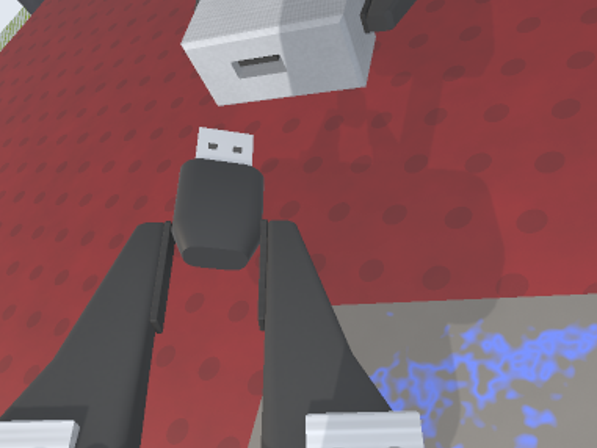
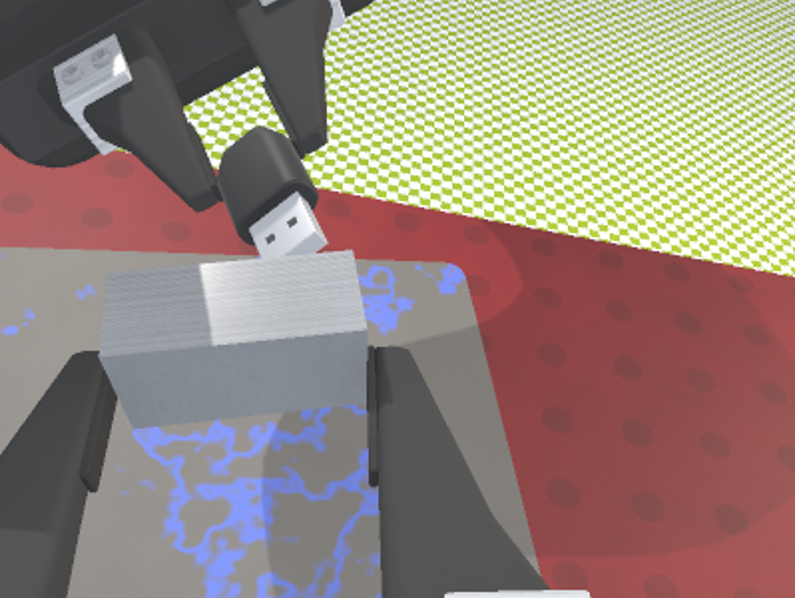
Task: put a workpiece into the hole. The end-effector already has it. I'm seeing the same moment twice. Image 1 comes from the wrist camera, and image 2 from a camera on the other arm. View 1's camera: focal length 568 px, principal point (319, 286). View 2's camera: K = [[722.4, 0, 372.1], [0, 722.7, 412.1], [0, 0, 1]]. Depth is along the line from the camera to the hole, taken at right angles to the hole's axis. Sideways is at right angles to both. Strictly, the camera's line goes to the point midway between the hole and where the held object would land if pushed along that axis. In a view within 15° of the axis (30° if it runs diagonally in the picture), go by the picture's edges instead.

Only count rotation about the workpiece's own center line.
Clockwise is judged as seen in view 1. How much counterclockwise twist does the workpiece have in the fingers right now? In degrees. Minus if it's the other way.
-12.2
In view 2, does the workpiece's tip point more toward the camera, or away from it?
toward
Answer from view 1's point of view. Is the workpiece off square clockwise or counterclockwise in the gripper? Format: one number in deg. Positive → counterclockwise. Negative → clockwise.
-12.2
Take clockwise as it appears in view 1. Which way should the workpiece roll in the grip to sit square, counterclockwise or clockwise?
counterclockwise
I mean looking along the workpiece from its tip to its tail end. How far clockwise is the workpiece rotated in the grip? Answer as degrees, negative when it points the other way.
-12.2
